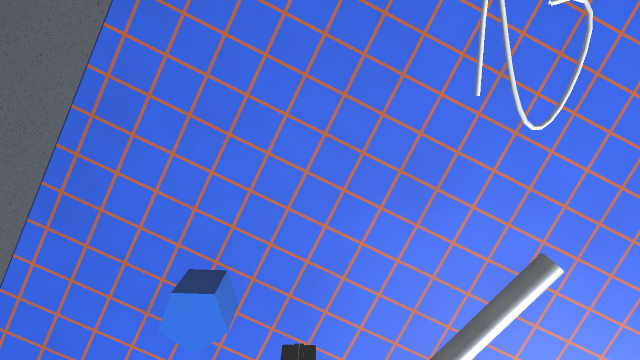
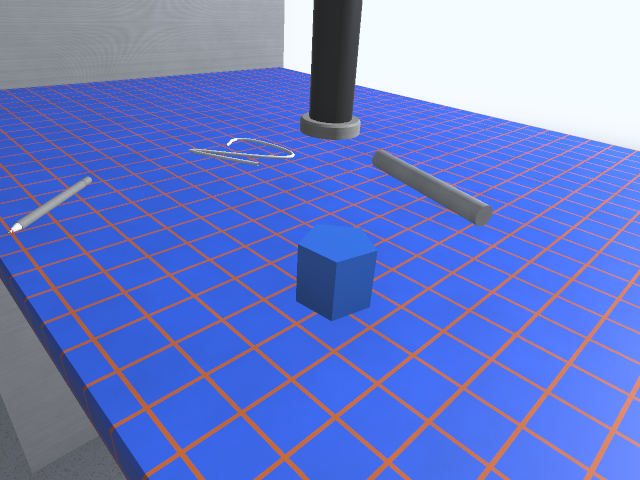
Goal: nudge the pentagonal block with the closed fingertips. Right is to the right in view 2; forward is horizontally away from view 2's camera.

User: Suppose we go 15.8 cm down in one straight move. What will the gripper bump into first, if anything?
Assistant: Nothing
